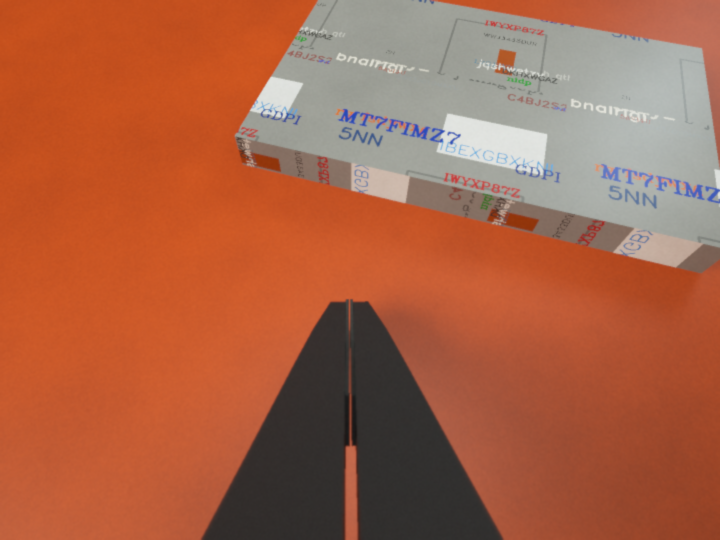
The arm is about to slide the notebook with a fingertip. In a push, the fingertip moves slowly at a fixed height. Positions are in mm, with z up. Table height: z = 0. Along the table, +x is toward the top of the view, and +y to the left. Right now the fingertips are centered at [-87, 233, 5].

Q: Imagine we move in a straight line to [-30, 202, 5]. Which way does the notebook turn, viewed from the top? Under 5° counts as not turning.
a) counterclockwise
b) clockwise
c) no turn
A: c

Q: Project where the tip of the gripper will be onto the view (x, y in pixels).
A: [454, 148]

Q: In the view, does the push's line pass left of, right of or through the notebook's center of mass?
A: Through it

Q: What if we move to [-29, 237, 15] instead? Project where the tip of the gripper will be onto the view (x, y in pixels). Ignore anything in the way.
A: [339, 118]

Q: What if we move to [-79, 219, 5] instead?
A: [407, 290]
